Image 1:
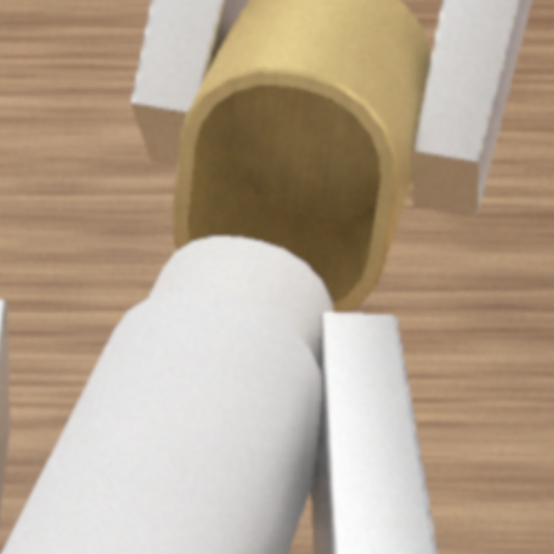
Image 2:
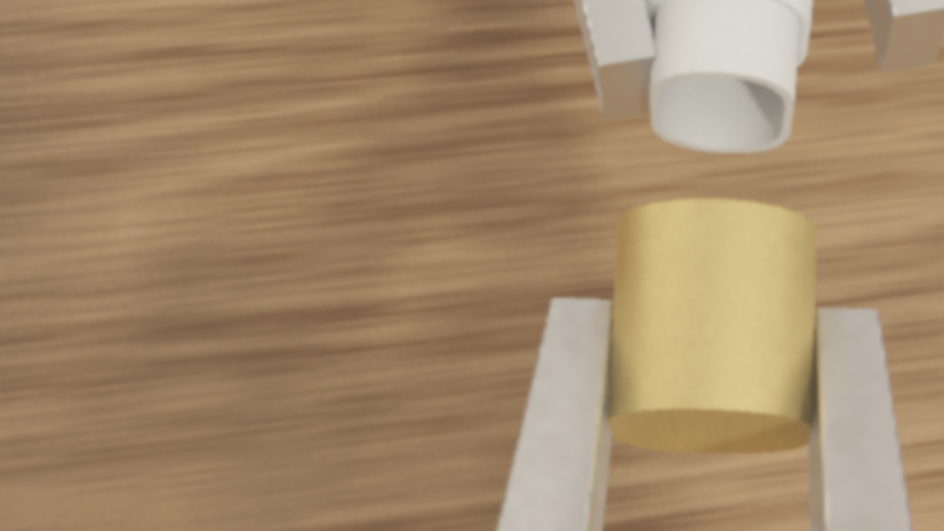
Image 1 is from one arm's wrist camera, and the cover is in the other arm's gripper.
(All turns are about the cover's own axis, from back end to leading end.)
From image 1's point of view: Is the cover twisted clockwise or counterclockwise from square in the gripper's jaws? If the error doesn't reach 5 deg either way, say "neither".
neither
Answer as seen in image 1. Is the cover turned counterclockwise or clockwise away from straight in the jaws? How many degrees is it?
2 deg clockwise
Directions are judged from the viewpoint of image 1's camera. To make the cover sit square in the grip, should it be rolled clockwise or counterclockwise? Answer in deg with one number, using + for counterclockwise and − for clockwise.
2
